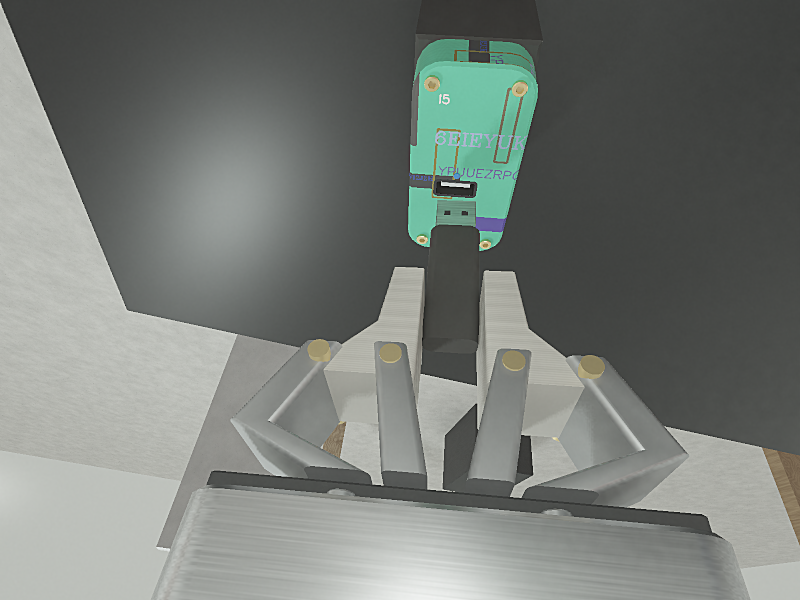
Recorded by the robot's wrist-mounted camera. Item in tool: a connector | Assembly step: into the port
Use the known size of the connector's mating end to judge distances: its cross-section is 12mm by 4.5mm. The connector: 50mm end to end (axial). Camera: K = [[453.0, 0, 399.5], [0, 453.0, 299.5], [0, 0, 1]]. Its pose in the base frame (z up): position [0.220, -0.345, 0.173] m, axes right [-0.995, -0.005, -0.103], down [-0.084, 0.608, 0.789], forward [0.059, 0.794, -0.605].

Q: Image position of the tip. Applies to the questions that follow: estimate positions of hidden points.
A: (456, 205)

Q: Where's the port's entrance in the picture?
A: (455, 188)

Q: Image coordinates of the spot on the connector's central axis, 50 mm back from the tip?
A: (449, 344)

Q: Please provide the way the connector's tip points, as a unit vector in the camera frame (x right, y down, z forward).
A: [0.10, -0.82, 0.56]

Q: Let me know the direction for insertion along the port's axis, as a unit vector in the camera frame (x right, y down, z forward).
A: [0.10, -0.79, 0.61]

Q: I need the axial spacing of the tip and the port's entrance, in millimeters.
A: 9.5 mm

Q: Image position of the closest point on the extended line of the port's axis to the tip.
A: (454, 207)

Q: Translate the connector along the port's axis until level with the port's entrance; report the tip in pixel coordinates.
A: (457, 186)

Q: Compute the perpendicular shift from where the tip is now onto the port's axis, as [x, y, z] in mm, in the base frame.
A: [0.6, 1.1, 0.0]

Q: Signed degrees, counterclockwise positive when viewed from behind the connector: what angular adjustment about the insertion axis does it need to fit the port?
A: -3

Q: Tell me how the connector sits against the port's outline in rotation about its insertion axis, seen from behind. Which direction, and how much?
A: Counterclockwise, 3 degrees

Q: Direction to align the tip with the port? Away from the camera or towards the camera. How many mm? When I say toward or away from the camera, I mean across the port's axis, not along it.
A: Away, 1.1 mm

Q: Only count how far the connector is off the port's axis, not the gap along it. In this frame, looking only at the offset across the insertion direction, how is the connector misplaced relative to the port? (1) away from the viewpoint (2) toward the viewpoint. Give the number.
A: 2

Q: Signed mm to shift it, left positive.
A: 0.7 mm

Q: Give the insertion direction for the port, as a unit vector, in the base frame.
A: [0.00, 0.00, -1.00]

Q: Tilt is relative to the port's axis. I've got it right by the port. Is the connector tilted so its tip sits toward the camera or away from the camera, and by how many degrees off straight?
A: Tip toward the camera, 3°

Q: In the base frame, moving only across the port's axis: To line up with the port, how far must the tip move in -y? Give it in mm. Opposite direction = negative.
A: -1.1

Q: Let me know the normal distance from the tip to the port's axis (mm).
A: 1.2 mm
